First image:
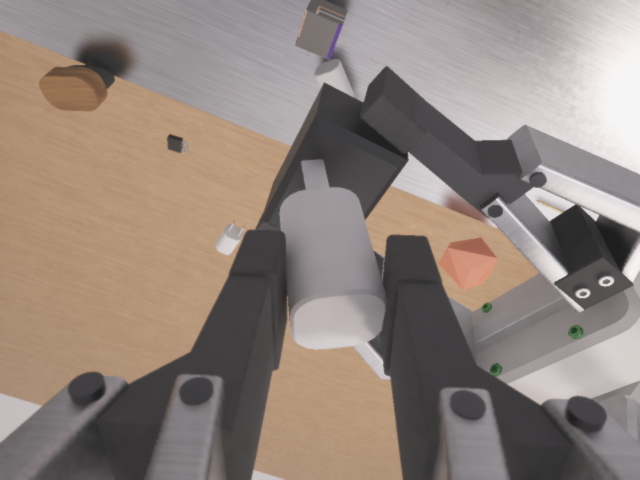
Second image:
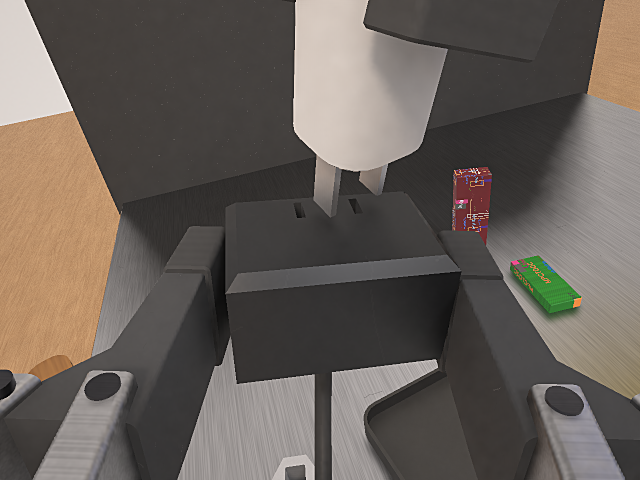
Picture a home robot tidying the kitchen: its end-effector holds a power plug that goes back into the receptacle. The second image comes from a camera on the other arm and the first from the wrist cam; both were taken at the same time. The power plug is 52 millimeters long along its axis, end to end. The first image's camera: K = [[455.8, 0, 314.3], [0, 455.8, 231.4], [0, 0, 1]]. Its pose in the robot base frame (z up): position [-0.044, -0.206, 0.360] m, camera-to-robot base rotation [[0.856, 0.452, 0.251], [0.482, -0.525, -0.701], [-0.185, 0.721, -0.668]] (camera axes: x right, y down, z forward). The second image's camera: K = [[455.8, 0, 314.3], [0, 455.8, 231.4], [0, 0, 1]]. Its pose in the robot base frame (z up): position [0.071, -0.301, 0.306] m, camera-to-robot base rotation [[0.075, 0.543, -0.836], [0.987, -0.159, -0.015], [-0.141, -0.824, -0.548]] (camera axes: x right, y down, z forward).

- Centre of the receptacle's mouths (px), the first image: (307, 185)
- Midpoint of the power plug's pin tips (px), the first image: (312, 178)
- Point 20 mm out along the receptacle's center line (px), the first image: (298, 225)
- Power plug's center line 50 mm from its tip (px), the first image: (338, 317)
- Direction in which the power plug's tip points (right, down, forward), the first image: [-0.12, -0.71, 0.69]
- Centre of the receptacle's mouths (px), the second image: (327, 207)
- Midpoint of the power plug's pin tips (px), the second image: (347, 198)
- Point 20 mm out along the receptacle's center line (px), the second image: (330, 120)
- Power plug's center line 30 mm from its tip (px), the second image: (366, 71)
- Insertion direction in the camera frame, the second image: [-0.01, 0.84, 0.54]
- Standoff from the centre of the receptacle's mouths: 2.0 mm
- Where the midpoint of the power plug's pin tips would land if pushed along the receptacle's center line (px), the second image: (347, 206)
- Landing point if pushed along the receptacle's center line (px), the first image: (313, 174)

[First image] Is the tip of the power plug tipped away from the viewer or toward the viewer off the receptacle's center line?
Toward

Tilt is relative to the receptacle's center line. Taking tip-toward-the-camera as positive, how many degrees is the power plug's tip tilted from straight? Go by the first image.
4 degrees

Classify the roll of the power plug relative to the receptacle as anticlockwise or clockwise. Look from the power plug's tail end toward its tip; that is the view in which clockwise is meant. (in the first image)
Anticlockwise

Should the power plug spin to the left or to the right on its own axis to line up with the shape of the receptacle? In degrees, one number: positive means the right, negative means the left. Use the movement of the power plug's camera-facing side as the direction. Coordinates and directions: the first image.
26

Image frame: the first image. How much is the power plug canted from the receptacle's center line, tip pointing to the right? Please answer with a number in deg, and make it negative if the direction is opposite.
-14

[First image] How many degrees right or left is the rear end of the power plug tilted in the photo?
14° right.

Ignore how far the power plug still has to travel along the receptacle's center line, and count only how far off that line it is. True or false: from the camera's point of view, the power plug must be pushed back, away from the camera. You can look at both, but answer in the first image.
True
